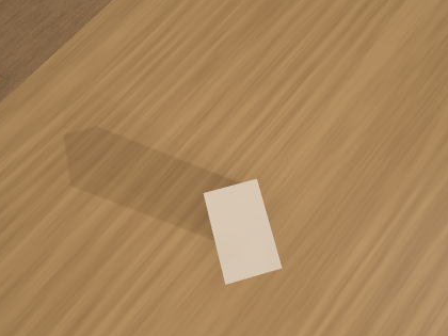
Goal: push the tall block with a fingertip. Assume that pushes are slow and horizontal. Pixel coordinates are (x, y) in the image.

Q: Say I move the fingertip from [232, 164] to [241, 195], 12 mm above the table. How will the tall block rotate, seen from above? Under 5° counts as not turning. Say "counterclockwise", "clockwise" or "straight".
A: clockwise
